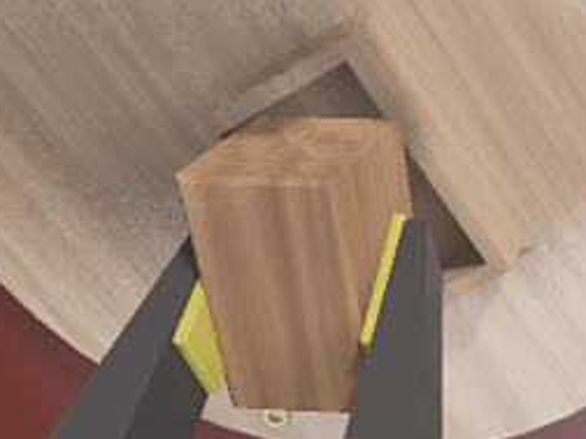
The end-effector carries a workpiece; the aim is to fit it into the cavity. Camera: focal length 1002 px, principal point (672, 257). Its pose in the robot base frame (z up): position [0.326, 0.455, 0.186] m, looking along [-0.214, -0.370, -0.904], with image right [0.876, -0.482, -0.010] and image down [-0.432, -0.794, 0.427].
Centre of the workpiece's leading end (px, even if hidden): (349, 226)
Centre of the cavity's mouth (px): (357, 201)
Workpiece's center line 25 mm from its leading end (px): (281, 301)
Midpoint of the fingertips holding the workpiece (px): (326, 242)
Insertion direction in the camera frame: [0.01, -0.43, 0.90]
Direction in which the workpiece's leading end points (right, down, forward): [0.10, -0.44, 0.89]
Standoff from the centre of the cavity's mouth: 9 mm
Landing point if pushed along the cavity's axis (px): (366, 204)
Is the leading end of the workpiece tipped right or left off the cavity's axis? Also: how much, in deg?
Right, 5°
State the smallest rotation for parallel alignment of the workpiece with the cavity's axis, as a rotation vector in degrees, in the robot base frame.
[1, 5, 0]
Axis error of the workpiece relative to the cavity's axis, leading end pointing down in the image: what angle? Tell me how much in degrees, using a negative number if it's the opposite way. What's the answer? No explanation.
-1
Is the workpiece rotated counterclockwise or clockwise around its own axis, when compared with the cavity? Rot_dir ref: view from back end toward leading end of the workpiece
Clockwise
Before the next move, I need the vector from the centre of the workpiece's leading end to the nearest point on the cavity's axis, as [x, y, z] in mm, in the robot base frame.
[-1.1, 1.2, 0.0]
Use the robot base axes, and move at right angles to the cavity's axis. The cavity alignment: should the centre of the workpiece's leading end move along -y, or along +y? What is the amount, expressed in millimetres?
+y, 1 mm
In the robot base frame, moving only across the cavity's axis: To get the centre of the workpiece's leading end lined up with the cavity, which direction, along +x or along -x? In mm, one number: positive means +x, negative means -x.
-1
